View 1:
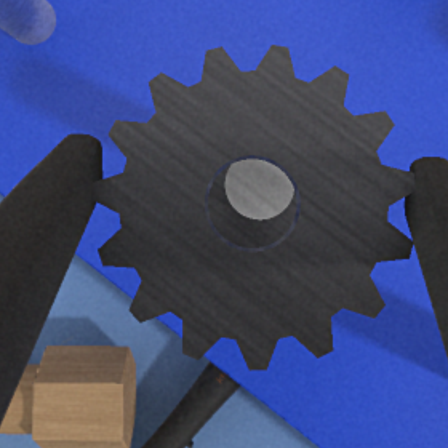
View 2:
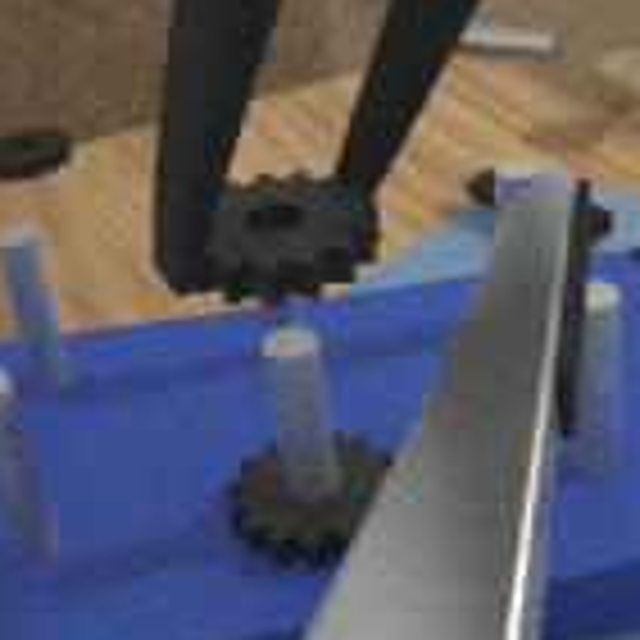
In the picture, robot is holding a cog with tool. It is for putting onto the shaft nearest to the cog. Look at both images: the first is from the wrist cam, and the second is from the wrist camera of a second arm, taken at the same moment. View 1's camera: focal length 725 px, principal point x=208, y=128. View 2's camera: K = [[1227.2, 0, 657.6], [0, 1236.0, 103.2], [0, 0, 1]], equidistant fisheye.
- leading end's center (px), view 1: x=252, y=203
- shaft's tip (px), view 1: x=259, y=184
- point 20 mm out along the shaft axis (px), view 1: x=263, y=181
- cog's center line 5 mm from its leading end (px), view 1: x=252, y=203
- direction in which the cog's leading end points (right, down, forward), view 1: [0.06, 0.10, 0.99]
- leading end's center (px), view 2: x=279, y=251
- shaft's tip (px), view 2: x=289, y=342
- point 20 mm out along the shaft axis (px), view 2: x=277, y=260
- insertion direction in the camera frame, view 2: [-0.02, 0.92, 0.38]
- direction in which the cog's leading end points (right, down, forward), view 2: [-0.01, 0.92, 0.40]
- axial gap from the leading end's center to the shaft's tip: 24.0 mm
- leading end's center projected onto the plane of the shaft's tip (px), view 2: x=294, y=351
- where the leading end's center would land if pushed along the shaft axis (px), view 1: x=249, y=203
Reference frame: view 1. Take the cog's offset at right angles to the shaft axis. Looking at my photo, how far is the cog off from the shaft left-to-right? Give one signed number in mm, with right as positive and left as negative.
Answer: -1.8 mm
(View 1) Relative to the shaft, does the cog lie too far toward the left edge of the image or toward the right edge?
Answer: It lies too far toward the left edge.
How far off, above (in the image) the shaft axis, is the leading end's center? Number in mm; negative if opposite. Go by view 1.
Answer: -3.2
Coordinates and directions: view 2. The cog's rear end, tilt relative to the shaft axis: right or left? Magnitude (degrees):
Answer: left, 1°
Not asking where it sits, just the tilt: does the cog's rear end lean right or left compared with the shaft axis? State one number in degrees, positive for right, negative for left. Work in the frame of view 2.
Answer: -1
